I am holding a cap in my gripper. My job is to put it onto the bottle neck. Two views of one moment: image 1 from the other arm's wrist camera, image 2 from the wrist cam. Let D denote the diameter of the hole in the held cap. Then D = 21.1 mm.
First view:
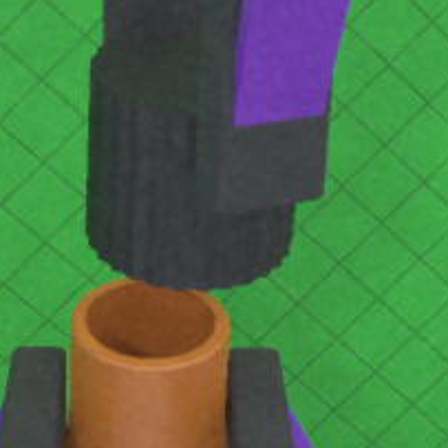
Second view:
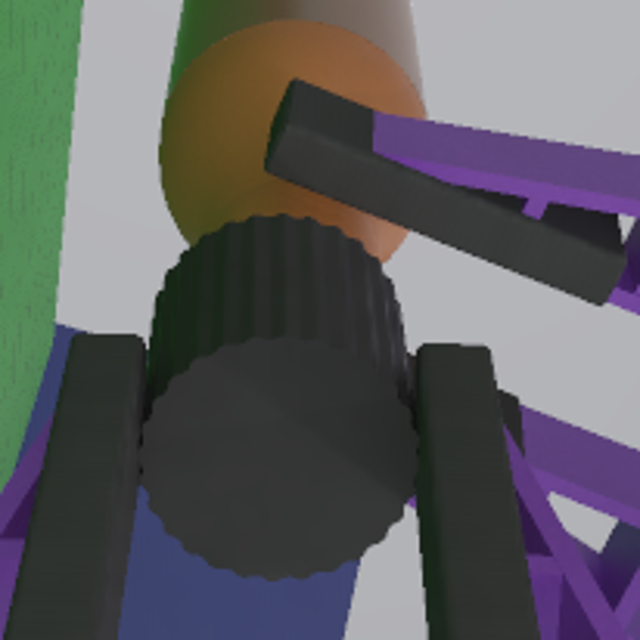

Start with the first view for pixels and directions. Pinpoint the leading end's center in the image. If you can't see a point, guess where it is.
[188, 231]

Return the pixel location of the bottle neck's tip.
[150, 318]

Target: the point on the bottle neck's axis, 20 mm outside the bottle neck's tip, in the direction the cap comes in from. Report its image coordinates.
[155, 175]

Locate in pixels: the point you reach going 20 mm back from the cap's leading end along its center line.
[197, 86]

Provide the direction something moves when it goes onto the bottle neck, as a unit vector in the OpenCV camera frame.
[-0.03, 0.95, 0.30]

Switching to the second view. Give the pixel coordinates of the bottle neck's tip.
[291, 317]

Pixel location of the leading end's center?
[276, 326]

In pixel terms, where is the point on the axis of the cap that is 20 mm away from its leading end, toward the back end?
[278, 443]

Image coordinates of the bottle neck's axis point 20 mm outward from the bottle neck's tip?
[290, 427]

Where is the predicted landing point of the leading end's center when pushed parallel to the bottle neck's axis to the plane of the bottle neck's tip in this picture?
[278, 273]

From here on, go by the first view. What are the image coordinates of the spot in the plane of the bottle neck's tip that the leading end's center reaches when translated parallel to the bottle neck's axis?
[185, 304]

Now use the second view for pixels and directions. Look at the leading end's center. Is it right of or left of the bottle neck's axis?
left

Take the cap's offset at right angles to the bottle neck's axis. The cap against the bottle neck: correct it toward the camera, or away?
away
